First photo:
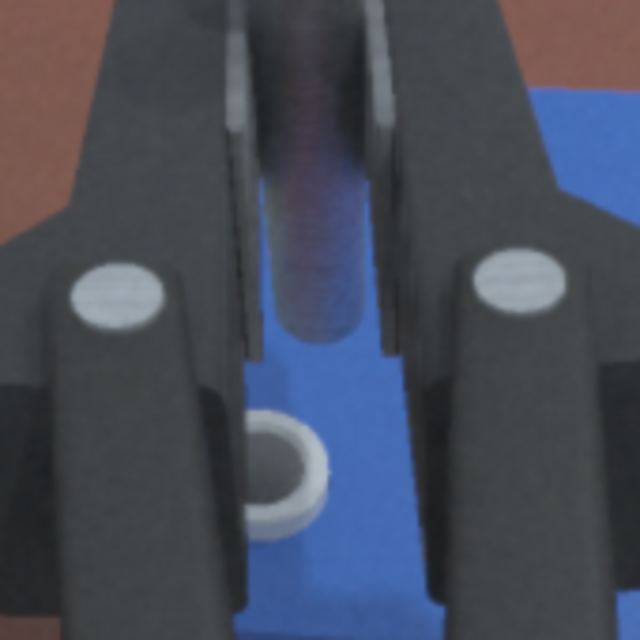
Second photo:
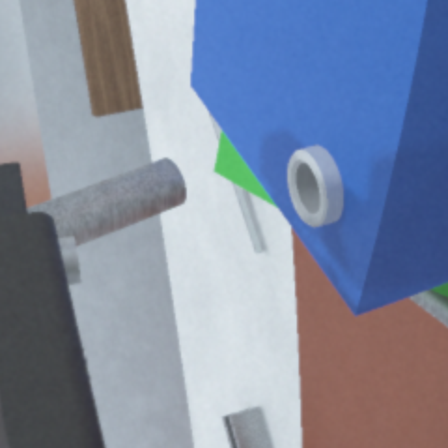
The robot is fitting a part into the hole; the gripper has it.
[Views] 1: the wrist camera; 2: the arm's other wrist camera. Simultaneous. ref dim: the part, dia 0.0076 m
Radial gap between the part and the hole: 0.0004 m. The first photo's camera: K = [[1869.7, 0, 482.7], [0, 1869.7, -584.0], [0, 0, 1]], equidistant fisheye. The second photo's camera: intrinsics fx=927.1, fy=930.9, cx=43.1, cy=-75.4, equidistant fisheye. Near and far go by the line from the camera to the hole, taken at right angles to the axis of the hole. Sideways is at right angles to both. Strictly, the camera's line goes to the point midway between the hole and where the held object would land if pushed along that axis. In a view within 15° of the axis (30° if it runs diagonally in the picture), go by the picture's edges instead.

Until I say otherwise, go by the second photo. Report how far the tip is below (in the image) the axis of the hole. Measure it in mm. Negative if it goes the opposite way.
-6.2

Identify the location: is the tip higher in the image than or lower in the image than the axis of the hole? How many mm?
higher, 6.2 mm

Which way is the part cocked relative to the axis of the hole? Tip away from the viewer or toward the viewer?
away

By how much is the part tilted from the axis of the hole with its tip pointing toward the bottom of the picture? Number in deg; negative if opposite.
-8
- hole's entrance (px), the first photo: (257, 464)
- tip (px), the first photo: (319, 304)
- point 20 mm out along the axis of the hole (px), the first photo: (252, 342)
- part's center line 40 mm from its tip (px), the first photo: (306, 47)
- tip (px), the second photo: (172, 181)
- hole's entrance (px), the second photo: (305, 189)
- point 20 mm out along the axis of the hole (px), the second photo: (188, 219)
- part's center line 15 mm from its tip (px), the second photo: (84, 215)
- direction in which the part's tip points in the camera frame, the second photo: [0.90, -0.22, 0.38]
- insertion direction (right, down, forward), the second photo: [0.96, -0.14, 0.22]
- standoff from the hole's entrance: 21.4 mm
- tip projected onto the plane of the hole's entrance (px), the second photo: (298, 150)
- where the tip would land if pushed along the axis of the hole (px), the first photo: (318, 436)

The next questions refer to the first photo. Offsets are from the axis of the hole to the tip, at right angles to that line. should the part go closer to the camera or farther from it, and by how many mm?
closer to the camera, 3.0 mm

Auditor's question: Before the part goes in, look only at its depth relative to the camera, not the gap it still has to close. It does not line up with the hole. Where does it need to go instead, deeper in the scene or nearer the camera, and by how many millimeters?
Nearer the camera, 3.0 mm
